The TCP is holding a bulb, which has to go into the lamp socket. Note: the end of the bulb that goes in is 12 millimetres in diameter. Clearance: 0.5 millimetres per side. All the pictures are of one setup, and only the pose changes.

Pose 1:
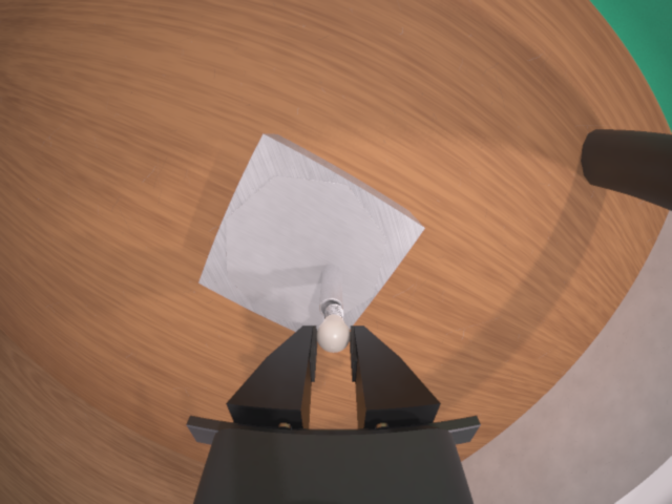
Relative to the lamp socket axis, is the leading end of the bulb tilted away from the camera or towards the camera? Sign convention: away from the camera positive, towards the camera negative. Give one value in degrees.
0
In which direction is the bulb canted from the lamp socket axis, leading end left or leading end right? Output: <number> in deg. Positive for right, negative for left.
1
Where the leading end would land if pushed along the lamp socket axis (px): (334, 309)

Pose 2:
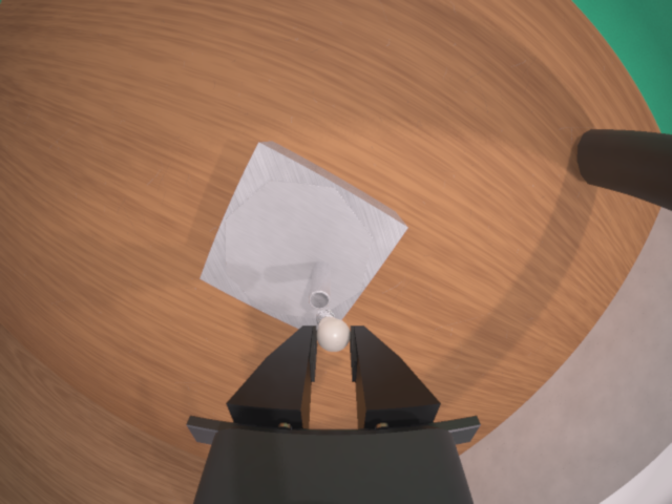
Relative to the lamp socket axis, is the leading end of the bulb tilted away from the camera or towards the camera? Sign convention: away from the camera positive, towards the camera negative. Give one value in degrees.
11
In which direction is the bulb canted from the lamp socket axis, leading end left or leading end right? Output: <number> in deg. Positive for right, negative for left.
-13
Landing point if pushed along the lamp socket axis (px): (325, 299)

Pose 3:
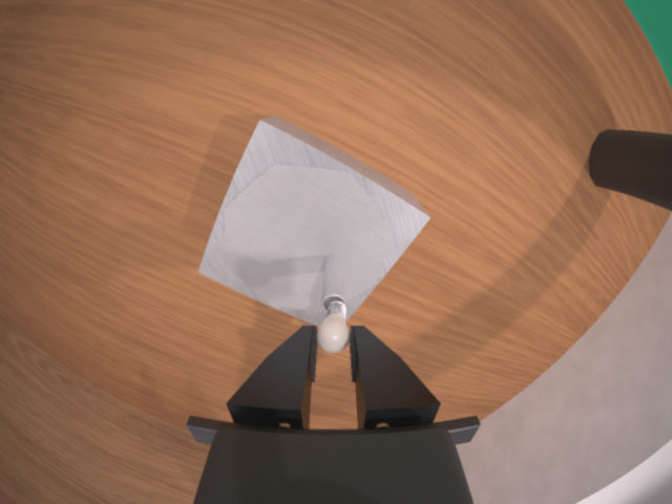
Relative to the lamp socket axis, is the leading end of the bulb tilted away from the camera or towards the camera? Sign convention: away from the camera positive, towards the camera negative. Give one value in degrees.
0
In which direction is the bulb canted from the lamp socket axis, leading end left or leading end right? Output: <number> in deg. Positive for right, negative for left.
6
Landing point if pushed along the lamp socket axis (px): (337, 305)

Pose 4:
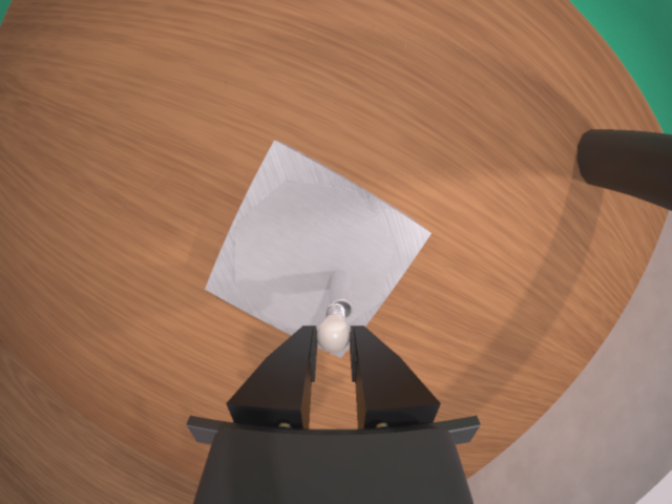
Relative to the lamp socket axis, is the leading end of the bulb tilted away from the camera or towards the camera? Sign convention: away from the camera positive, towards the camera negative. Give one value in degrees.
-6
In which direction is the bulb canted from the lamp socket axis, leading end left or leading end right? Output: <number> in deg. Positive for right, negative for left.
4
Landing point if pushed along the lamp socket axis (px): (335, 310)

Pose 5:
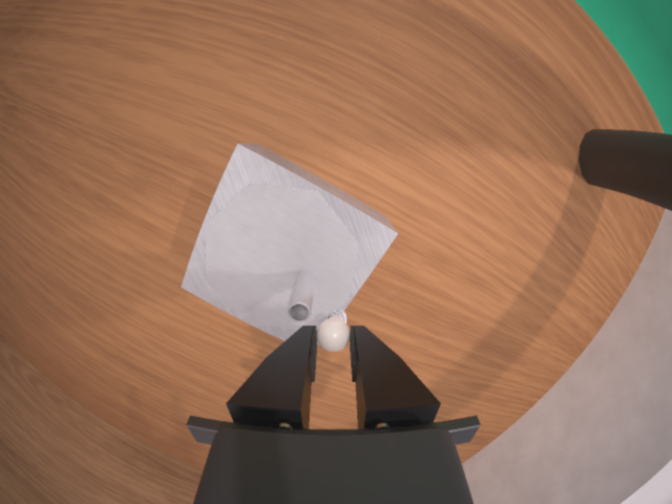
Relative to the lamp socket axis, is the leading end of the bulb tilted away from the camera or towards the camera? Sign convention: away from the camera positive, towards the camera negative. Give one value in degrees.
9
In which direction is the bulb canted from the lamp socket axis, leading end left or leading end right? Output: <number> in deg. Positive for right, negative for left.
8
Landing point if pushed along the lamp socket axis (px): (337, 313)

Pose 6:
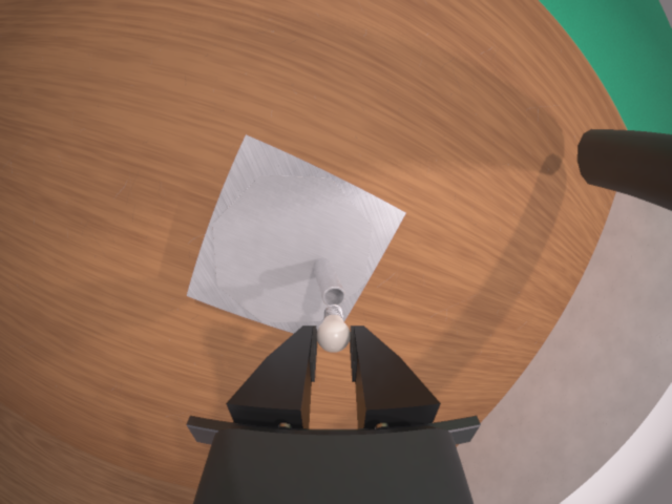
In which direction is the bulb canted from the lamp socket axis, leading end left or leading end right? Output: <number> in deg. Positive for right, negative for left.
11
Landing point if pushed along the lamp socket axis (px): (331, 305)

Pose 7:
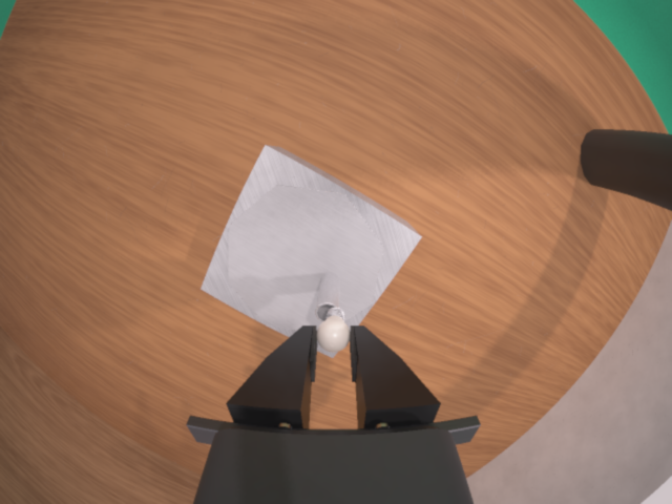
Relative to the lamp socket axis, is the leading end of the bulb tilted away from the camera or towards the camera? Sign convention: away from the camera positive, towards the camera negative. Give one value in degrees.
3
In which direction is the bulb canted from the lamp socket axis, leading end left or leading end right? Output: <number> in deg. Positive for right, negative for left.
2
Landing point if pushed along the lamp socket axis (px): (335, 312)

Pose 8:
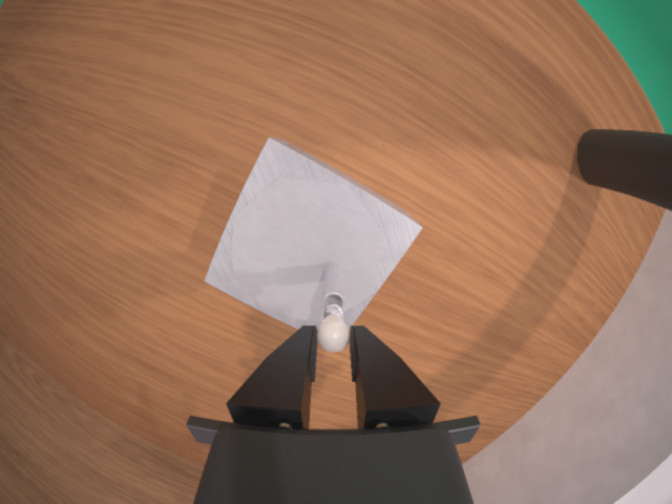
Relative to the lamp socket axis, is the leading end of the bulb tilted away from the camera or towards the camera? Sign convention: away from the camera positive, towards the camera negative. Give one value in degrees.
0
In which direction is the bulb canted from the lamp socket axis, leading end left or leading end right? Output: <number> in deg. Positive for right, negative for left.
0
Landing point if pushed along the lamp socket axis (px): (333, 302)
